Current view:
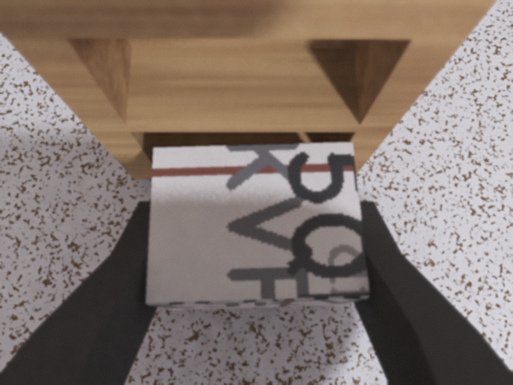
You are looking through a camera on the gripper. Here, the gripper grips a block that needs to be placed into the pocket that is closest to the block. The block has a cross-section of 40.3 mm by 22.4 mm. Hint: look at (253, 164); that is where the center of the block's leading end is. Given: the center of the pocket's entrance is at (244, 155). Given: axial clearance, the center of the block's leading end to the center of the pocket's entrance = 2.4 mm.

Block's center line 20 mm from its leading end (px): (256, 251)
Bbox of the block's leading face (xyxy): [153, 141, 352, 183]
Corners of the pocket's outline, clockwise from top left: (130, 132), (356, 131), (330, 173), (158, 173)
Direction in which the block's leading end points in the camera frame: [-0.03, -0.95, 0.31]
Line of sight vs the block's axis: 68 deg
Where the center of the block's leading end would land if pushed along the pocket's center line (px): (253, 154)
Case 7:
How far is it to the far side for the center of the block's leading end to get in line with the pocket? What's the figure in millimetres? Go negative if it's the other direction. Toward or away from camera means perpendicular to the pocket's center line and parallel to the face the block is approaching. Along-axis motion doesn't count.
0.7
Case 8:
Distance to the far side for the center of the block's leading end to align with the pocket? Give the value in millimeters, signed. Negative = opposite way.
0.7
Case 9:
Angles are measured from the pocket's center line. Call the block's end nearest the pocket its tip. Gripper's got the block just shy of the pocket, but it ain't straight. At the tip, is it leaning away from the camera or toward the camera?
Away
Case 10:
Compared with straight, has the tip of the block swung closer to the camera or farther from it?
farther
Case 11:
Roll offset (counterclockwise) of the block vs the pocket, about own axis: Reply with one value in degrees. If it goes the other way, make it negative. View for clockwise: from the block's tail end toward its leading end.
1
